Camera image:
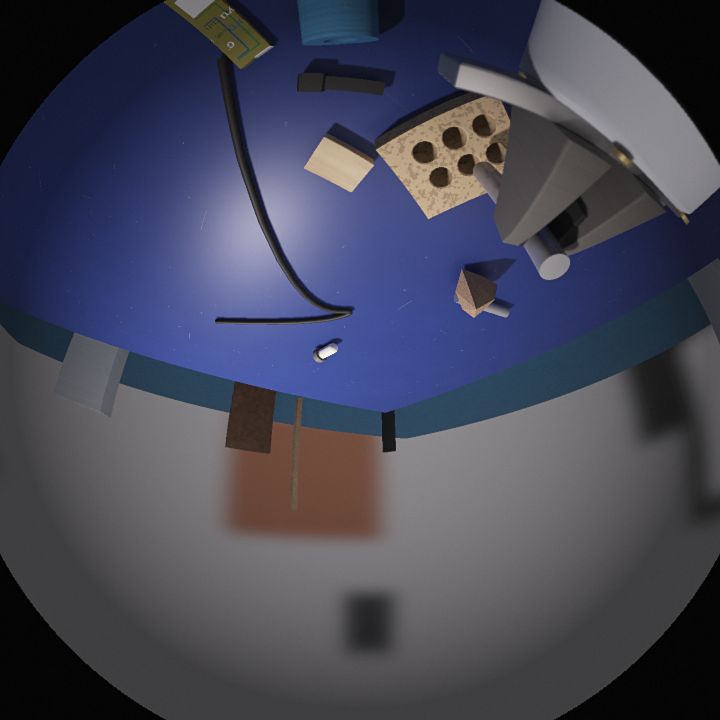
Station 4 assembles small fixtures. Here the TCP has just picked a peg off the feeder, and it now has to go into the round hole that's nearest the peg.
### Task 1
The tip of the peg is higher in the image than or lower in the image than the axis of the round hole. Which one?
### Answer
higher
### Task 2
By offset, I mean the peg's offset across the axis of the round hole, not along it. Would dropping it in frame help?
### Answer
Yes
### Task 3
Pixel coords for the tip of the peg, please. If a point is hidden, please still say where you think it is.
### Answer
(483, 171)
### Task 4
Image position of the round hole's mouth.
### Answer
(469, 165)
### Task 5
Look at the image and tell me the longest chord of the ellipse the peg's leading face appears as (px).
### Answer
22
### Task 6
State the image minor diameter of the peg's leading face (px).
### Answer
20
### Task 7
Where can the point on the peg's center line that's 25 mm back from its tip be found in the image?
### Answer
(502, 193)
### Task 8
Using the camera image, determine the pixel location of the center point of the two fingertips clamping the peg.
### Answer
(530, 237)
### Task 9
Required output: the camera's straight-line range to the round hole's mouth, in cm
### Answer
16.7 cm
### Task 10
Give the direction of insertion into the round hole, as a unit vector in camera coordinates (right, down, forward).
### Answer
[0.00, -0.90, 0.44]
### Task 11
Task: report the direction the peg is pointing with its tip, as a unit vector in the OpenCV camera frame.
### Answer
[0.00, -0.90, 0.44]
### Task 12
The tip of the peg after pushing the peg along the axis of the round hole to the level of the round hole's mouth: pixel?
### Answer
(471, 158)
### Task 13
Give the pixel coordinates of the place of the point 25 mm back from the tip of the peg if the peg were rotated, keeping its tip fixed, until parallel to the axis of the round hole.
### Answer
(502, 193)
